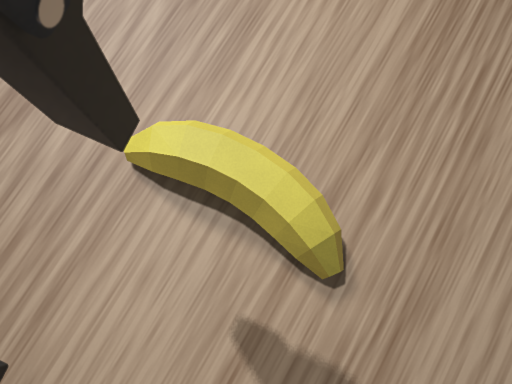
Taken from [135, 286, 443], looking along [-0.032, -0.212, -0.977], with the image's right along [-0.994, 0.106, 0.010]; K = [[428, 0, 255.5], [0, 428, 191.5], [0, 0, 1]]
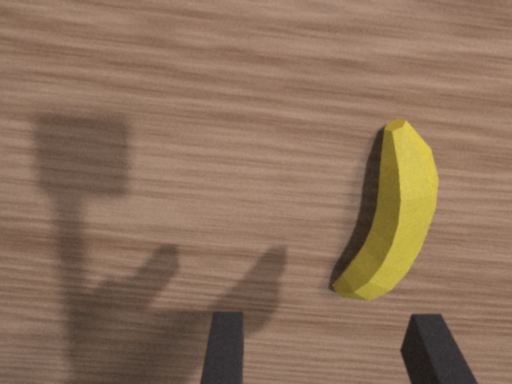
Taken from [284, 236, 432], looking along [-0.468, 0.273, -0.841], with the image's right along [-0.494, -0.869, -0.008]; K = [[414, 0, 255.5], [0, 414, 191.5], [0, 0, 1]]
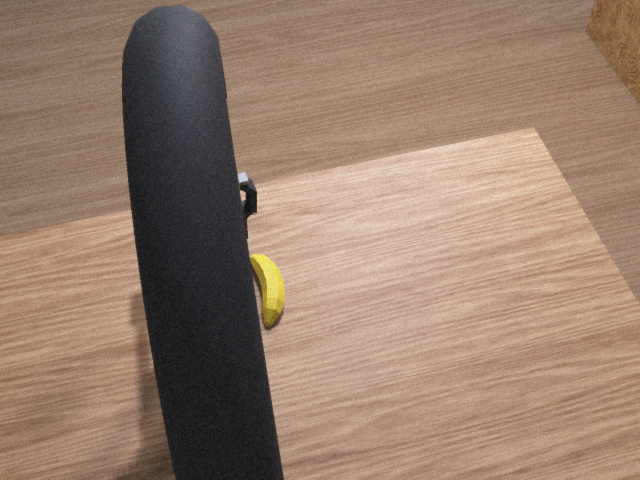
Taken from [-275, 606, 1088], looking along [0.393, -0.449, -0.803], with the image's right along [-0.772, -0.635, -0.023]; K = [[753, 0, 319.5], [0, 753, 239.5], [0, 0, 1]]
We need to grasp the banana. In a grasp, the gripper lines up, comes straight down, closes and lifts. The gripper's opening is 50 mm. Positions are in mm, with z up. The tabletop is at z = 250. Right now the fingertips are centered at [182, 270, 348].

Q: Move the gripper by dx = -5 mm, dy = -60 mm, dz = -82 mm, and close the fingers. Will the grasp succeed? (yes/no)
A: no

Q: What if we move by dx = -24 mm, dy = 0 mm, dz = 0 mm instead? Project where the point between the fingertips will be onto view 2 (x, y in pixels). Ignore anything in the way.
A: [354, 373]

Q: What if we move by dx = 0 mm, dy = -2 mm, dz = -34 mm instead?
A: [318, 256]

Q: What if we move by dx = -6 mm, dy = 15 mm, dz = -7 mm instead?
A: [289, 339]

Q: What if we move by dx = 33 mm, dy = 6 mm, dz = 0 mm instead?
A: [256, 270]

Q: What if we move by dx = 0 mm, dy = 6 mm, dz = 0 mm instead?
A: [308, 338]

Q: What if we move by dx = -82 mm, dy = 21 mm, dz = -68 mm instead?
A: [335, 328]
